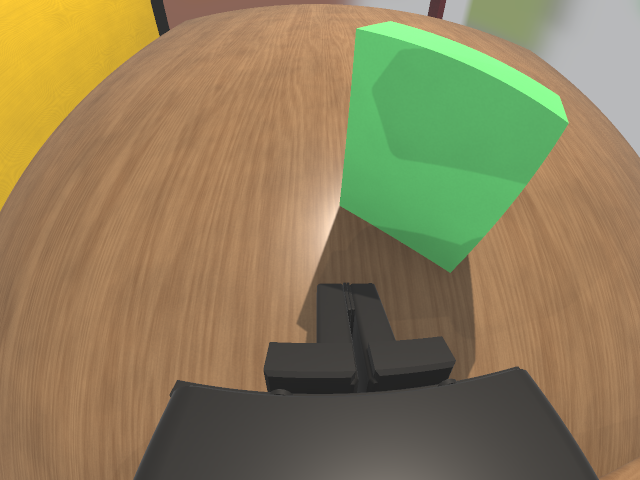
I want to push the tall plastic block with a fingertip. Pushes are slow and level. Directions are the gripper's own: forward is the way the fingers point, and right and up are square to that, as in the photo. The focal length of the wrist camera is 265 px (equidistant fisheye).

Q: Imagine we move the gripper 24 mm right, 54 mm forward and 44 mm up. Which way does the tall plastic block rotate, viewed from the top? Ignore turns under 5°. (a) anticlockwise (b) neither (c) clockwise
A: c
